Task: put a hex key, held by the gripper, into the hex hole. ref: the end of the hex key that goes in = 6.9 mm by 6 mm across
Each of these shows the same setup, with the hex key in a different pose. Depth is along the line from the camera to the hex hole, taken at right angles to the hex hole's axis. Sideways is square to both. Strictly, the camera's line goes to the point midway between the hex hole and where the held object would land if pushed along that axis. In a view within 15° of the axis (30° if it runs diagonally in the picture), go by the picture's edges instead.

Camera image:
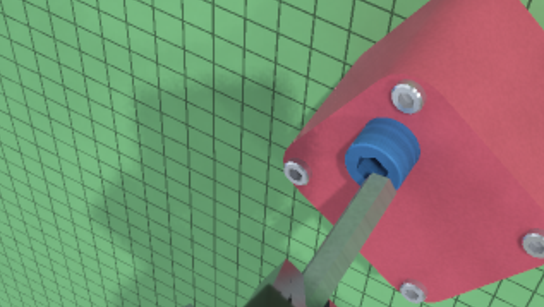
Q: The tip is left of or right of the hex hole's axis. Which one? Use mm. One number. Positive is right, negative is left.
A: 3.0
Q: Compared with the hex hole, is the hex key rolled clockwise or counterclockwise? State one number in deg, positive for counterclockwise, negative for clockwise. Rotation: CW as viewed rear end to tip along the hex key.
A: -20
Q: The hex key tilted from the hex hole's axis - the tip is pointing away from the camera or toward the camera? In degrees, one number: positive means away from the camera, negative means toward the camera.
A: 0
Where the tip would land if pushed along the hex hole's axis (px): (387, 176)

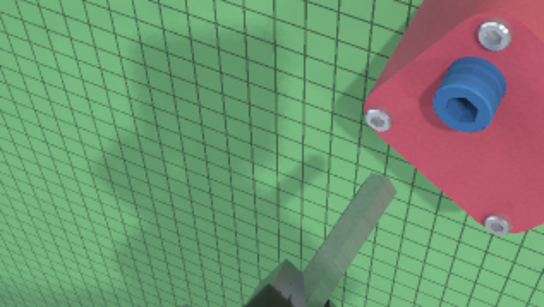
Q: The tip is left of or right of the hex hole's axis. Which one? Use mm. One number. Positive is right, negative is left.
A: -6.9
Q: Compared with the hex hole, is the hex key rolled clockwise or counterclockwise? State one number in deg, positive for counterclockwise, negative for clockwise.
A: -19
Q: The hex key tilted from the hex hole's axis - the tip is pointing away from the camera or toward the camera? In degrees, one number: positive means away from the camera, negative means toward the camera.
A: 4
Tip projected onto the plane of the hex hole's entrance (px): (426, 101)

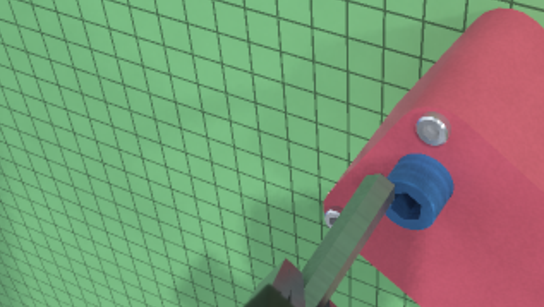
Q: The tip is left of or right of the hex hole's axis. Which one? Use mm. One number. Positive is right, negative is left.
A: -6.0
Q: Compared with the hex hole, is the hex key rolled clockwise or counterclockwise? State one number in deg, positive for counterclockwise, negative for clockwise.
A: 1
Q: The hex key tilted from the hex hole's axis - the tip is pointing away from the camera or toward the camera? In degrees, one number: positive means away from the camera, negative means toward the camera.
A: -1
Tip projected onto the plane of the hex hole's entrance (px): (382, 184)

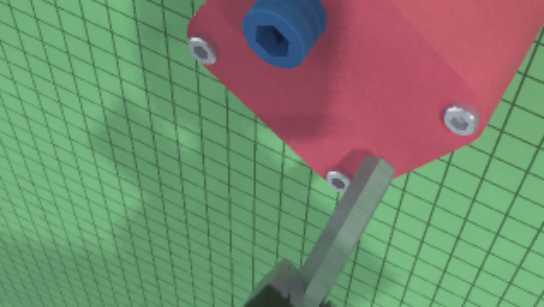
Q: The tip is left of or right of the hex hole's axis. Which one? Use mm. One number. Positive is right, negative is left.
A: 27.8
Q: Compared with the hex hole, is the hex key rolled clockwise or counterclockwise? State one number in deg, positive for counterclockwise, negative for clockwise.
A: 2
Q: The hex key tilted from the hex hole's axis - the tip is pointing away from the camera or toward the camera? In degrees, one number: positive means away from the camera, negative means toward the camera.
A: -5
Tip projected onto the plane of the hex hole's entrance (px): (383, 160)

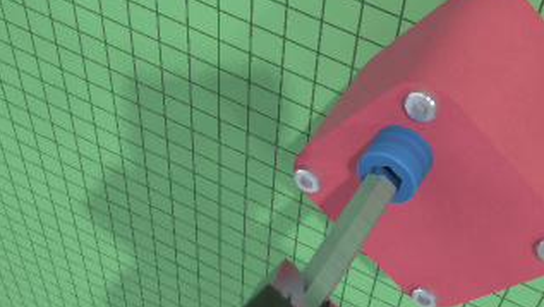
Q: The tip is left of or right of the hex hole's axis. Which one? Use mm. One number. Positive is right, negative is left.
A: 0.0
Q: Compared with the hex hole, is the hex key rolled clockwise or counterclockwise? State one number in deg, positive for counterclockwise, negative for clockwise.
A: 0
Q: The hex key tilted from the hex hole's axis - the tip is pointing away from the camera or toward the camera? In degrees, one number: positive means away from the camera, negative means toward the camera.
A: 0
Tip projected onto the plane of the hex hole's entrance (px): (385, 179)

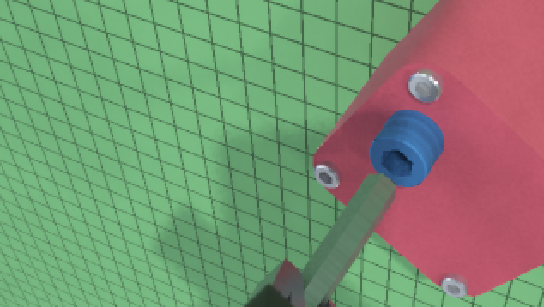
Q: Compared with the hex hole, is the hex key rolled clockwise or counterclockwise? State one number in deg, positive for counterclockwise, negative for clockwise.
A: 0
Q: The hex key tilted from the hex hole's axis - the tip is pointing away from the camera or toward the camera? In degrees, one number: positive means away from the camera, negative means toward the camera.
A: 0
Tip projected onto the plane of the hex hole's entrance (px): (396, 164)
